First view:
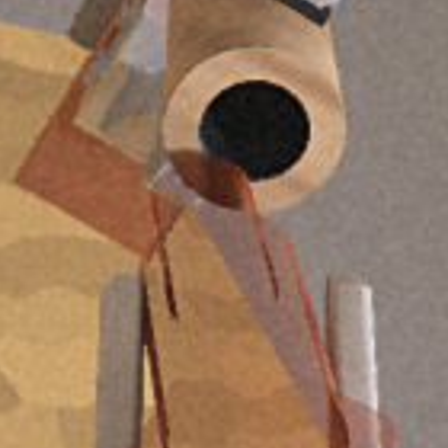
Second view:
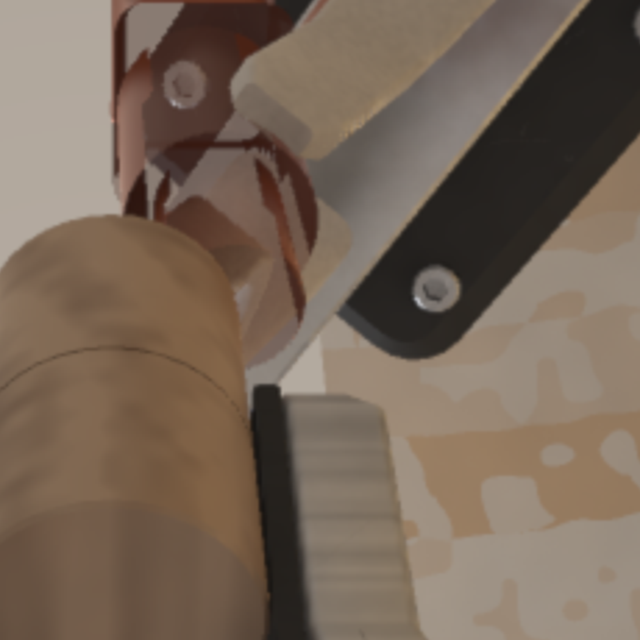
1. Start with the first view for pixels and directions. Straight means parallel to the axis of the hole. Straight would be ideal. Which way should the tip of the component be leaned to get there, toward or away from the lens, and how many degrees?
Away from the lens, 3.2°

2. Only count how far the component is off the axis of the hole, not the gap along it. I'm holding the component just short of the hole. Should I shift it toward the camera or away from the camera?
I should shift it toward the camera.

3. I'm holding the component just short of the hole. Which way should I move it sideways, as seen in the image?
Right.

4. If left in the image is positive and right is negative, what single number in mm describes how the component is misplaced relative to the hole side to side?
+4.9 mm

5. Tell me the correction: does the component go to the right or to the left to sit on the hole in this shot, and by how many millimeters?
To the right, 4.9 millimeters

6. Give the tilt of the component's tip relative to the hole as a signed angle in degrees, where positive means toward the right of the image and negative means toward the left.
-5.9°

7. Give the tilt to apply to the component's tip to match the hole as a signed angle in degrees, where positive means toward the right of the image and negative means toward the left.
+5.9°

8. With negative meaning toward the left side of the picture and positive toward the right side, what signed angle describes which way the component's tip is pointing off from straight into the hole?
-5.9°
